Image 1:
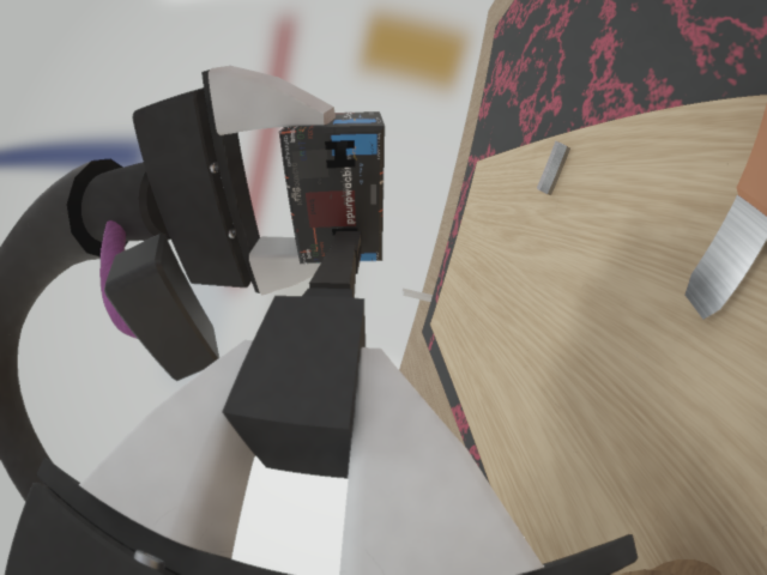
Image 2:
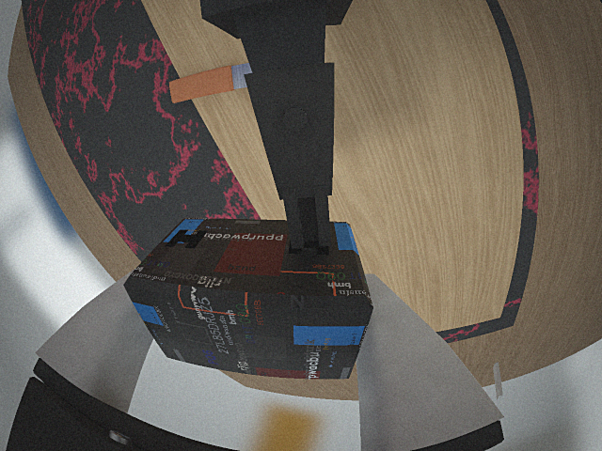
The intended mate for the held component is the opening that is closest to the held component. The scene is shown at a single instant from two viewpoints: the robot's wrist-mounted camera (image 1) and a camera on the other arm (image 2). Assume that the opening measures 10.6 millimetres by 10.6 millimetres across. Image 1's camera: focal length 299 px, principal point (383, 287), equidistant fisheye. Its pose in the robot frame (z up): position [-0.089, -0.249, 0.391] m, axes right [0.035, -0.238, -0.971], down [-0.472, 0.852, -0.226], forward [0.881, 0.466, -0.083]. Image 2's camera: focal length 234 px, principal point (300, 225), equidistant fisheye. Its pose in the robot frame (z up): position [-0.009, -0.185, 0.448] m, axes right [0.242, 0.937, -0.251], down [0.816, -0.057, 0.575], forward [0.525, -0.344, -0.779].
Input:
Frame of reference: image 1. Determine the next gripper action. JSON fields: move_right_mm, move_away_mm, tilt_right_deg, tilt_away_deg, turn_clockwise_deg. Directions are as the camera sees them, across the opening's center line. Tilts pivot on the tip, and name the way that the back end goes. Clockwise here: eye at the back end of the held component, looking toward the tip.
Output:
{"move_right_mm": -1.8, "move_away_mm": -0.5, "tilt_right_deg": 6, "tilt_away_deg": 7, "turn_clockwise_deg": 0}
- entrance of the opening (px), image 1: (345, 239)
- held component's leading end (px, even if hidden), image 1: (349, 241)
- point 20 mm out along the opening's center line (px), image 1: (343, 268)
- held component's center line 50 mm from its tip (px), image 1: (328, 321)
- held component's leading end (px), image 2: (311, 236)
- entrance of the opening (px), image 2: (309, 243)
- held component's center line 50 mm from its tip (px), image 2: (286, 41)
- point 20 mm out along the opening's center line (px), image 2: (310, 172)
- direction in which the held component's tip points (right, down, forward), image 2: [0.12, 0.84, 0.53]
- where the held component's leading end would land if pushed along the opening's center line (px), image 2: (311, 240)
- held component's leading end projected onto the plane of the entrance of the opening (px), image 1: (349, 240)
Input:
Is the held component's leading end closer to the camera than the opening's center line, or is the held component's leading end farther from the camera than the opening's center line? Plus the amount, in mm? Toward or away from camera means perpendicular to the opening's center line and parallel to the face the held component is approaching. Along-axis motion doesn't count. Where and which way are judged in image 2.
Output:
farther, 1.7 mm
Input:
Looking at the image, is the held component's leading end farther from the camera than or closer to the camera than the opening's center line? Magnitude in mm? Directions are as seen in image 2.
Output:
farther, 1.7 mm
